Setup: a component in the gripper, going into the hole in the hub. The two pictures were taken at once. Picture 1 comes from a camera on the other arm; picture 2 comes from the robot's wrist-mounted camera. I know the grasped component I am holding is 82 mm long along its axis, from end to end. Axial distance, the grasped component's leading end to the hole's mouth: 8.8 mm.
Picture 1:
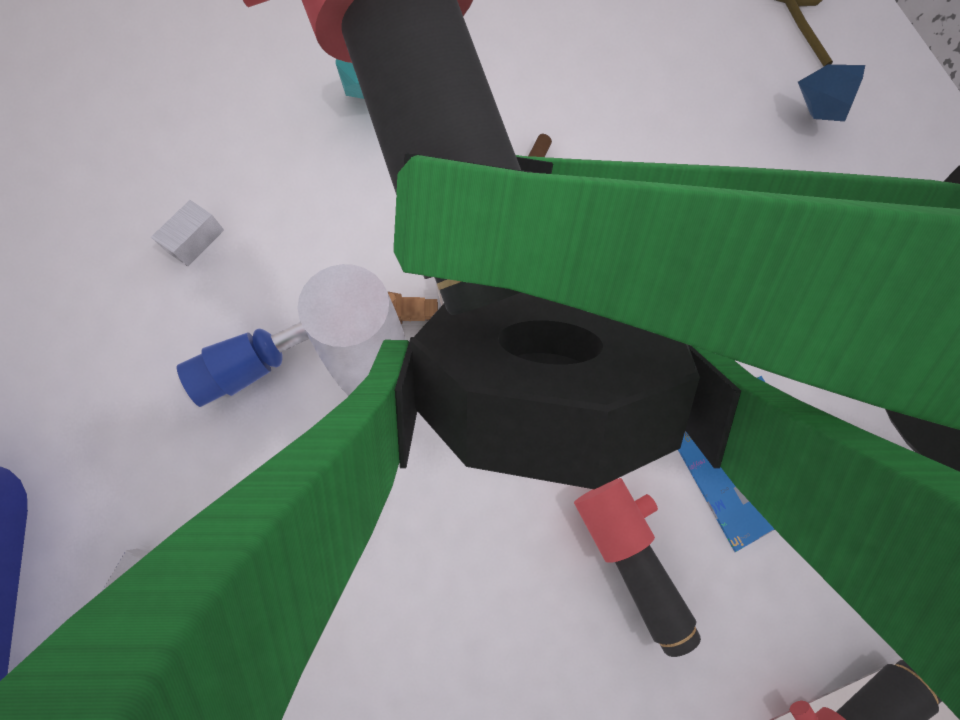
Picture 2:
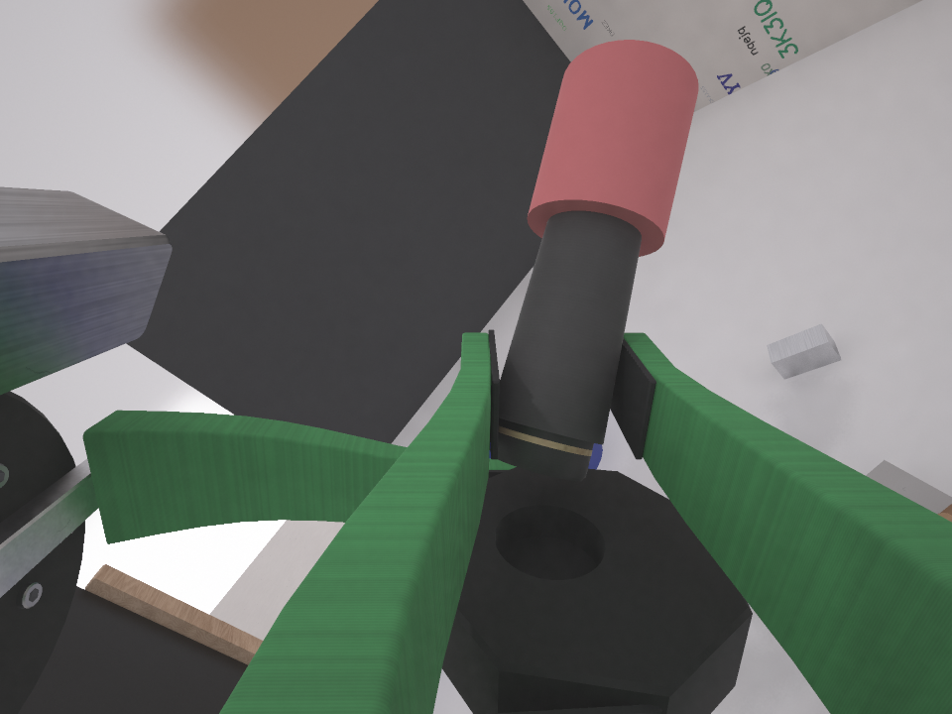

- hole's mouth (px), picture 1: [549, 340]
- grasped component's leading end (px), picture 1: [498, 297]
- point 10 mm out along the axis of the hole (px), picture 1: [555, 290]
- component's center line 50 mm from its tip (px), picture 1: [397, 12]
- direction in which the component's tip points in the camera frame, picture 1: [0.34, 0.92, 0.17]
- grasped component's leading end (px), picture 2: [536, 467]
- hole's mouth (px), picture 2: [549, 538]
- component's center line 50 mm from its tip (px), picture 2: [593, 230]
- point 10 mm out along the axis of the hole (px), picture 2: [551, 491]
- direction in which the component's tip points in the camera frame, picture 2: [-0.25, 0.96, -0.08]
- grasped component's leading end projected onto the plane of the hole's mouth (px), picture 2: [534, 504]
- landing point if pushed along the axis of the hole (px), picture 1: [496, 340]
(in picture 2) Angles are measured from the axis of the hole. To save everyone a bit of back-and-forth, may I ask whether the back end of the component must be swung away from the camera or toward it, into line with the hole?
Toward
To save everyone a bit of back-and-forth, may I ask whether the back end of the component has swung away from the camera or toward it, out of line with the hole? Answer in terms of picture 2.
Away
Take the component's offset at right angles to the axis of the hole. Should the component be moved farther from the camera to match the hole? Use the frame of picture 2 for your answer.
No
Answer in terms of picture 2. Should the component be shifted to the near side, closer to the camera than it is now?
Yes
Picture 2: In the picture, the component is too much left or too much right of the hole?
Too much left
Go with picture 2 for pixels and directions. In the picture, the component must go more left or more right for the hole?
More right
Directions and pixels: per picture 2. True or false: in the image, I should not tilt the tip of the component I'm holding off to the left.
True
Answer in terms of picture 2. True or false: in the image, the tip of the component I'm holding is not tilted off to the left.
False
